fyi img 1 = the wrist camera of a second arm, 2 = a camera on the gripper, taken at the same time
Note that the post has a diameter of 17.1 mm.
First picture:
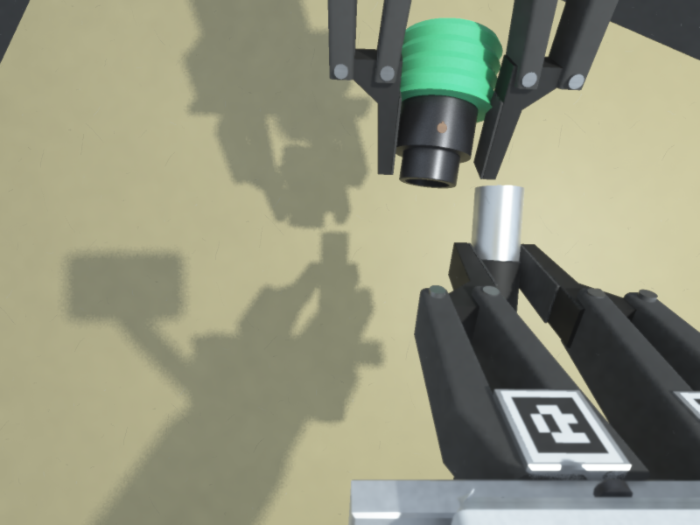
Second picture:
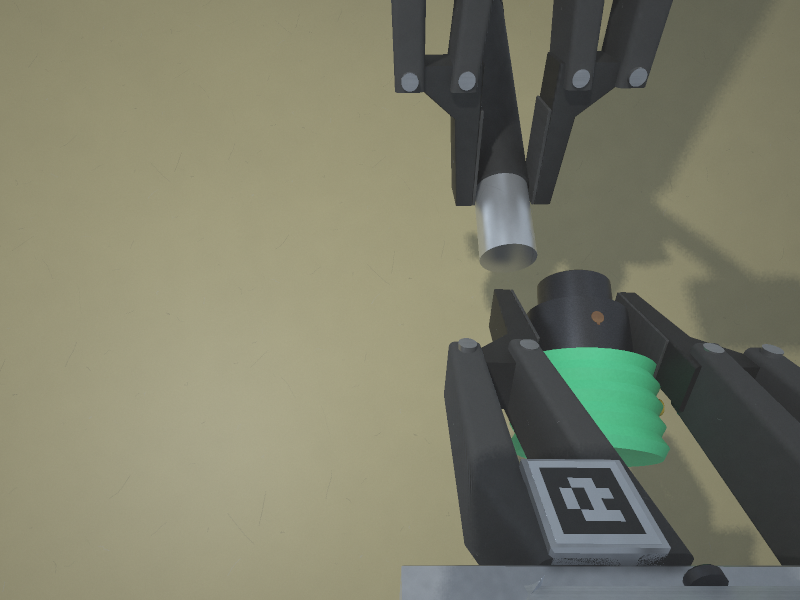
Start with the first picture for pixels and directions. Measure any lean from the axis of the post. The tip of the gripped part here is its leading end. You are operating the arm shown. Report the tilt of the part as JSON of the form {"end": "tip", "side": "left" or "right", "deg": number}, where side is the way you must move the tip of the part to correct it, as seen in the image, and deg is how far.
{"end": "tip", "side": "right", "deg": 5}
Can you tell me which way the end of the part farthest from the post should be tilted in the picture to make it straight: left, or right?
Left
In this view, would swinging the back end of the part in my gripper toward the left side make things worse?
No
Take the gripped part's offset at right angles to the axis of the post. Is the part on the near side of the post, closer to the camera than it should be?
No
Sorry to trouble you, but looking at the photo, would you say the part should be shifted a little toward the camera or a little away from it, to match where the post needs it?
toward
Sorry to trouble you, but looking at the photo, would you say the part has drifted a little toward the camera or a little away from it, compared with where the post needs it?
away
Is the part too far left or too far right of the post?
left
